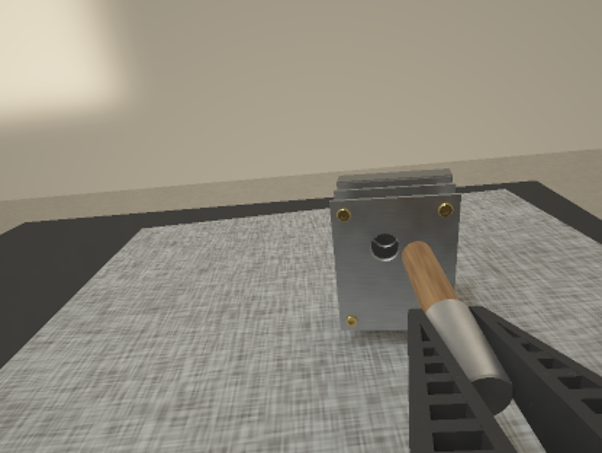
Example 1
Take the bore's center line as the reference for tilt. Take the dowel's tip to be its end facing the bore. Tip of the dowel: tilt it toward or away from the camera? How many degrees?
Away, 2°
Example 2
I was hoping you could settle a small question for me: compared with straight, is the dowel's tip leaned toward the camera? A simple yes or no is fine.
Yes
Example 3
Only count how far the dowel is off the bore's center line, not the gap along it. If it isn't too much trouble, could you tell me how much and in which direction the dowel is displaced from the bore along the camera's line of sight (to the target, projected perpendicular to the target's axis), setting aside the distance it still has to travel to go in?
3.5 mm toward the camera
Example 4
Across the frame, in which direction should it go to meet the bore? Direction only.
left
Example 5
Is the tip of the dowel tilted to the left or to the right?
The tip is tilted to the left.
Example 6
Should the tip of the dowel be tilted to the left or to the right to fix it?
The tip should be tilted to the right.
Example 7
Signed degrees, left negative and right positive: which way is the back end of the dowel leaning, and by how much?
+8°
